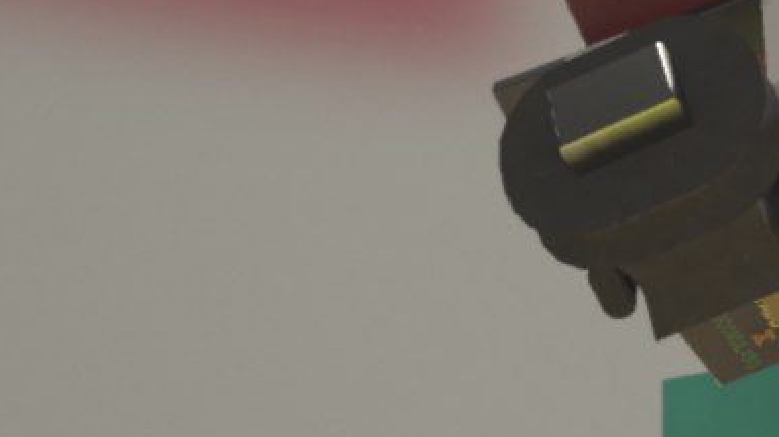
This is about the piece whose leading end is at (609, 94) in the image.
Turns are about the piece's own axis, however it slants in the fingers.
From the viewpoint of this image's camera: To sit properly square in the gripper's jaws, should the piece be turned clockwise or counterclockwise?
Clockwise

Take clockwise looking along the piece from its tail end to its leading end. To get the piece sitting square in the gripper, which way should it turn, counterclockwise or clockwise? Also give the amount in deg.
Counterclockwise, 4°

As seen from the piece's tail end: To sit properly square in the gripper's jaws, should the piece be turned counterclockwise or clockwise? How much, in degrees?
Counterclockwise, 4°
